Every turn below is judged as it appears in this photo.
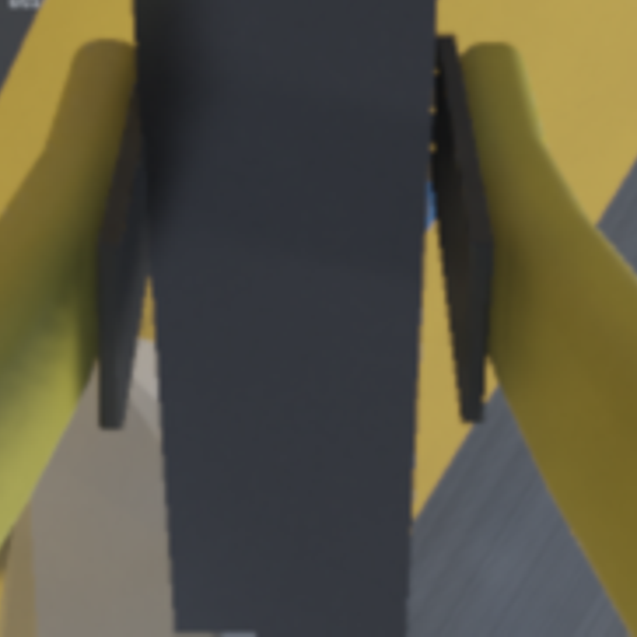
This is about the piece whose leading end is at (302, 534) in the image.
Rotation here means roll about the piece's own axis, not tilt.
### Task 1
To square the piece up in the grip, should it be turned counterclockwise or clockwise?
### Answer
counterclockwise

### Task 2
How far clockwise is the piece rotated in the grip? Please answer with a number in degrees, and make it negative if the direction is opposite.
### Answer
5
